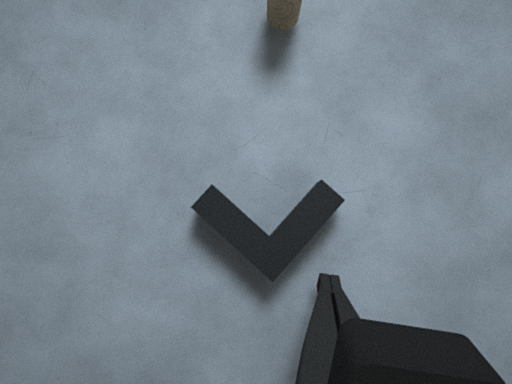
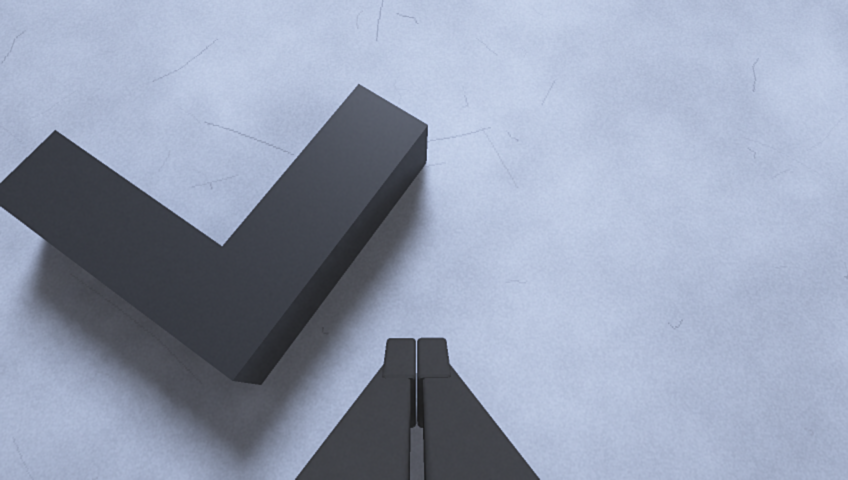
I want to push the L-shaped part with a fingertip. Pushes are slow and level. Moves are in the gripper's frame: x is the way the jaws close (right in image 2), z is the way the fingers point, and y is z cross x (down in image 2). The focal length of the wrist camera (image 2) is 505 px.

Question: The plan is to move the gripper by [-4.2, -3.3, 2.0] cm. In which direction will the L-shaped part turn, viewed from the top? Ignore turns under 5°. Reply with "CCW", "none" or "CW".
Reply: CCW

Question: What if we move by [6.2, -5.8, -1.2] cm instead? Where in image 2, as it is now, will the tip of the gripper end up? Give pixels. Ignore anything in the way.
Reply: [720, 123]

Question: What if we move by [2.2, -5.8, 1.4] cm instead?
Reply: [504, 121]
